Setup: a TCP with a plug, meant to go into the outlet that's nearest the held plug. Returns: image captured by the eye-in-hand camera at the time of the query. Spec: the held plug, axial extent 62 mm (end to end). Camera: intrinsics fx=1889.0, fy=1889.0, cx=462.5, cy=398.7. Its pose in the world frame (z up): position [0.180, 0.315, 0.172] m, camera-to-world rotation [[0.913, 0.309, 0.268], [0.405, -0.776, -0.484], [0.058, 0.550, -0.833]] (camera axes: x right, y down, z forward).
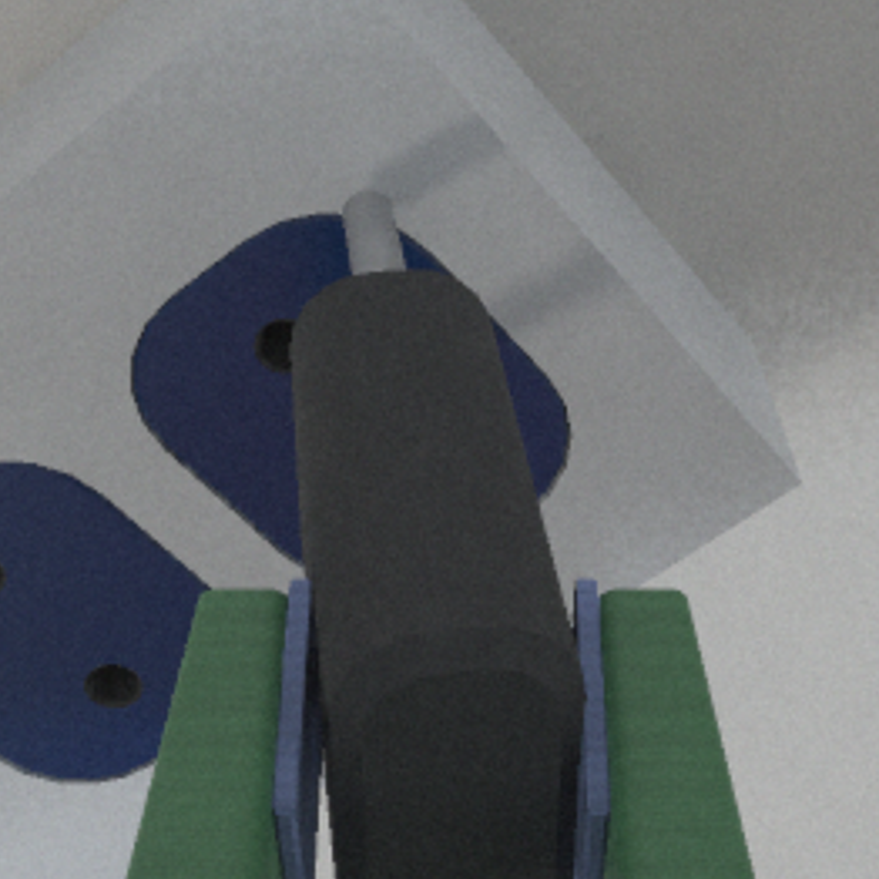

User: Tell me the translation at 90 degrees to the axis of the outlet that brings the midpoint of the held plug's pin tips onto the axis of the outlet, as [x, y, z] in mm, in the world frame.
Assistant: [3.4, -11.9, 0.0]

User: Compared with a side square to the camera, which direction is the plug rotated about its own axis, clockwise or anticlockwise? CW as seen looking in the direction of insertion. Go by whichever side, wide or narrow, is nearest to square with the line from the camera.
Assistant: Clockwise
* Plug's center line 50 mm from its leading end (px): (438, 703)

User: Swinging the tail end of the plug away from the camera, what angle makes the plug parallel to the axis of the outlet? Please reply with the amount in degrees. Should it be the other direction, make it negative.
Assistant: -3

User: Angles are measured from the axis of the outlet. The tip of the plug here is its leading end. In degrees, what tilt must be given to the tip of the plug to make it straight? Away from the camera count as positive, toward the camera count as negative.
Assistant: +3°
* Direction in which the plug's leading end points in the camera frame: [-0.13, -0.58, 0.80]

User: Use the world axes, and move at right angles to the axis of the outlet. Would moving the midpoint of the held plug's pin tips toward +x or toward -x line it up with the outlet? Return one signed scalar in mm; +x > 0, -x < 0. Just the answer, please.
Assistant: 3.4
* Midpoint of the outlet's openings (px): (354, 413)
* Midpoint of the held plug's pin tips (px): (369, 302)
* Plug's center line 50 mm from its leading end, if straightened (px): (382, 681)

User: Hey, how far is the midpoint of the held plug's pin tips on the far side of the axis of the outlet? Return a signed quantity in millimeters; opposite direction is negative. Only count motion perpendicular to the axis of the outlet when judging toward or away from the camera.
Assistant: -12.3

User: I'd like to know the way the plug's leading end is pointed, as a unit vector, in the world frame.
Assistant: [-0.09, 0.01, -1.00]

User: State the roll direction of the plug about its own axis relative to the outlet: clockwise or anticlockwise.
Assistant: Clockwise

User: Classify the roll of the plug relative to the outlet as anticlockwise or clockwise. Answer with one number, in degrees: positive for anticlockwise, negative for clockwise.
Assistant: -39

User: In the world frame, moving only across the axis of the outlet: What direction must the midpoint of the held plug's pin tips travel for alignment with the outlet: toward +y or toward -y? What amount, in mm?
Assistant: -y, 11.9 mm

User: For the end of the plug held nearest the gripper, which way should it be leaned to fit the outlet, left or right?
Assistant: left
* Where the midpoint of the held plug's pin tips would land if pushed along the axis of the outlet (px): (369, 297)
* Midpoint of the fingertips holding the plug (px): (444, 649)
